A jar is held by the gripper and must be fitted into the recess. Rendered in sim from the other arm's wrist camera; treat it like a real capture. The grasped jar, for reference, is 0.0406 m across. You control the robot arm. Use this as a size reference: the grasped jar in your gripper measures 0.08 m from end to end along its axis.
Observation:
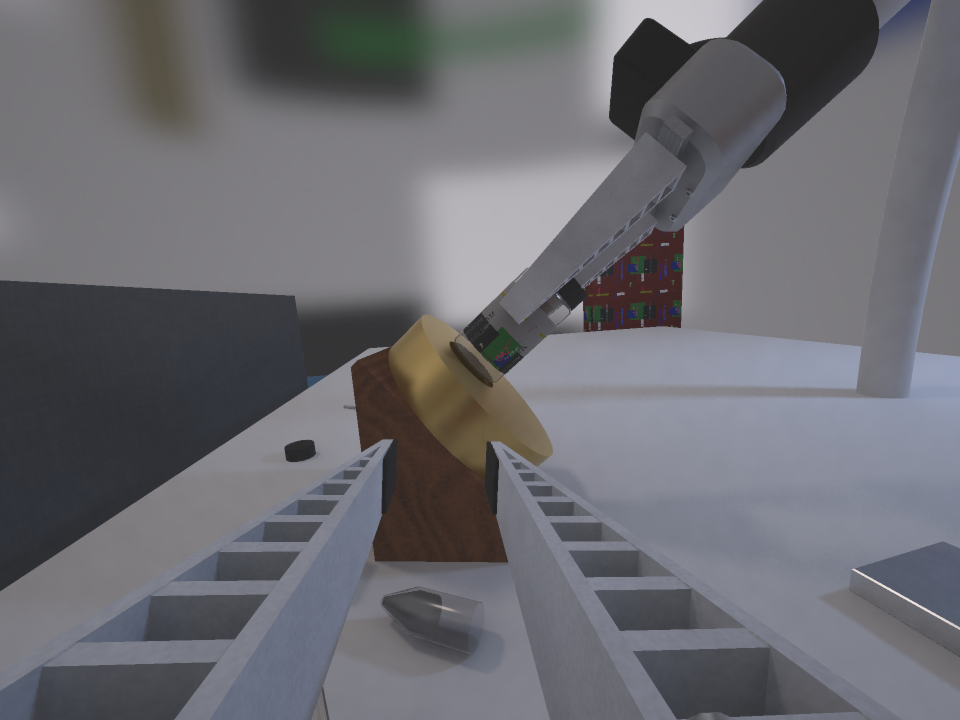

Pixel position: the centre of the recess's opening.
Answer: (471, 364)
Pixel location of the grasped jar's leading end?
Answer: (473, 361)
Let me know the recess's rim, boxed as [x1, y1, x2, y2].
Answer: [449, 341, 493, 387]
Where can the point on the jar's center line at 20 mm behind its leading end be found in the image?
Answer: (495, 341)
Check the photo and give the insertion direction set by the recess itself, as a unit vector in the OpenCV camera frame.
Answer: [-0.71, 0.67, 0.19]
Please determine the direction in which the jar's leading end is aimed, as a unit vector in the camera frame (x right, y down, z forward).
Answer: [-0.71, 0.67, 0.19]
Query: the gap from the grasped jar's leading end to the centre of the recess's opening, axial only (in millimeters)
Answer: 2.1
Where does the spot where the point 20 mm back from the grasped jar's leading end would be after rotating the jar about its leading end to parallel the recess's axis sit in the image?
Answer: (495, 341)
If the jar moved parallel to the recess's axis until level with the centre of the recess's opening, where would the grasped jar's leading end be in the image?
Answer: (471, 364)
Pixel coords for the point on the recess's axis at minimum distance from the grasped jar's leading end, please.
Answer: (473, 361)
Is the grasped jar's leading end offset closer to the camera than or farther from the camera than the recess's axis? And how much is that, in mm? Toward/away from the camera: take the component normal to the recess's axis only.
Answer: Can't tell exactly from this view: probably between 8.0 mm closer and 6.0 mm farther. I'd look again from closer, or from another side.
